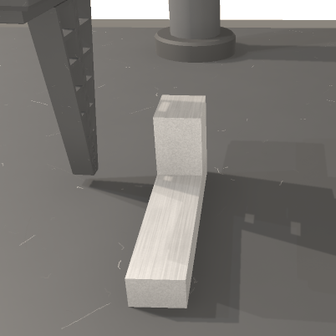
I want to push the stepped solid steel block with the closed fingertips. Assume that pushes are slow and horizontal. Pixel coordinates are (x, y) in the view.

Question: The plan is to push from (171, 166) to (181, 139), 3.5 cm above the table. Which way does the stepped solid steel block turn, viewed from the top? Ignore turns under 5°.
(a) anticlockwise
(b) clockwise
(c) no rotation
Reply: c
